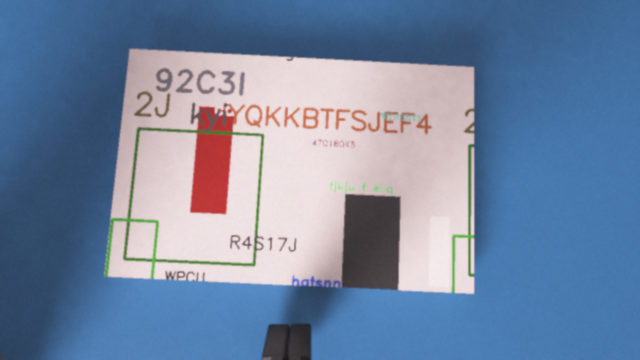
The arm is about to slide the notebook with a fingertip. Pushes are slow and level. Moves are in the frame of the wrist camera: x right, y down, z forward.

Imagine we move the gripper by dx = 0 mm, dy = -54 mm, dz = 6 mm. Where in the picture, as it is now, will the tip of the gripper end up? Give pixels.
[290, 204]

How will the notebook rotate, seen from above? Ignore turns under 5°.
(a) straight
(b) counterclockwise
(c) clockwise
a
